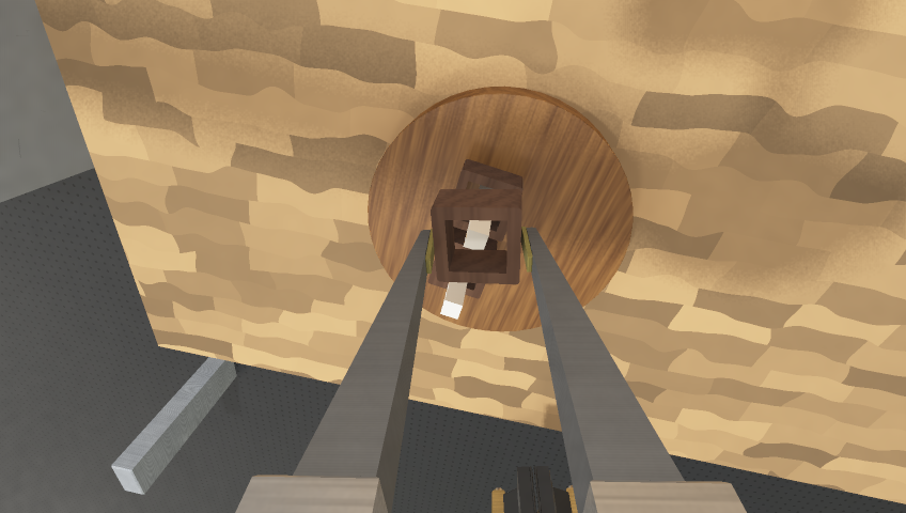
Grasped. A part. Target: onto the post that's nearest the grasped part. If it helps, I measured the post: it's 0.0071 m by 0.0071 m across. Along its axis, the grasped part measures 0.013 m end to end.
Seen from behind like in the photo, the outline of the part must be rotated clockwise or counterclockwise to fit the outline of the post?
clockwise

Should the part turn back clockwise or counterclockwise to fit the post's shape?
clockwise

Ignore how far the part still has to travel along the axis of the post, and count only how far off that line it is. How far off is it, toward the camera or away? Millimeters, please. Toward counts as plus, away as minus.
+9.6 mm
